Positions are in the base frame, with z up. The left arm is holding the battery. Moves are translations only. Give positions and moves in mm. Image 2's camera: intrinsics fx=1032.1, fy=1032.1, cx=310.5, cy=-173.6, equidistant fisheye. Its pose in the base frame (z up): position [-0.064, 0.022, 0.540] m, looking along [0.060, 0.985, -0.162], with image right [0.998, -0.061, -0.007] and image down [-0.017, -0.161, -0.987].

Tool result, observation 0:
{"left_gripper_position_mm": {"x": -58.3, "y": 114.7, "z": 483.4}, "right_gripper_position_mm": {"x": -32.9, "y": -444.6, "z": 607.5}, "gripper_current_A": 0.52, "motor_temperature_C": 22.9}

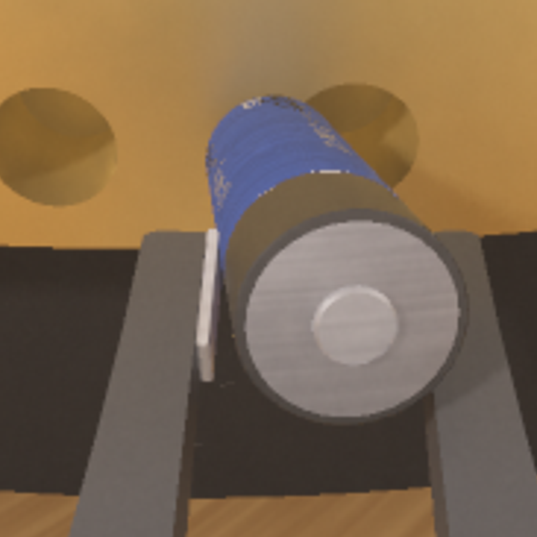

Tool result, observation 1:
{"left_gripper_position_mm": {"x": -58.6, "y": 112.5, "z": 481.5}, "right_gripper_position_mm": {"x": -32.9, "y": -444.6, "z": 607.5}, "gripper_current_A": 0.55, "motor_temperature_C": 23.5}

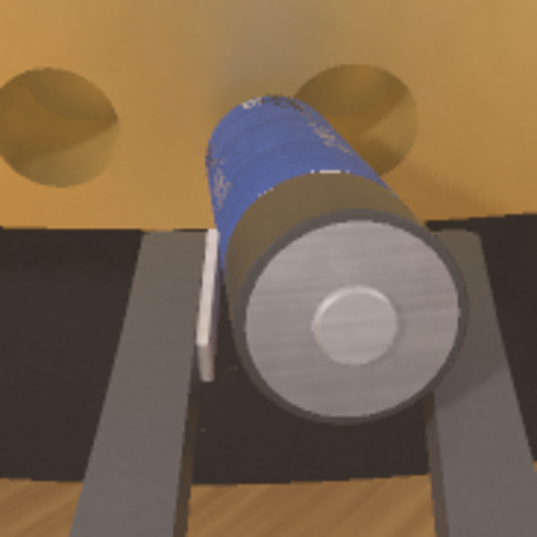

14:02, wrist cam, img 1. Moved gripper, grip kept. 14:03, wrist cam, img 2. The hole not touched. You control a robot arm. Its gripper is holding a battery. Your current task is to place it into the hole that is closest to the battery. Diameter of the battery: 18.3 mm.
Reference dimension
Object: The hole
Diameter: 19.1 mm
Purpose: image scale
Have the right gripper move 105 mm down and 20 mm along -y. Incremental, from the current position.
{"x": 0.0, "y": -20.0, "z": -105.0}

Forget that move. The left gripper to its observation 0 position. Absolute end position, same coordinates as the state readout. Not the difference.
{"x": -58.3, "y": 114.7, "z": 483.4}
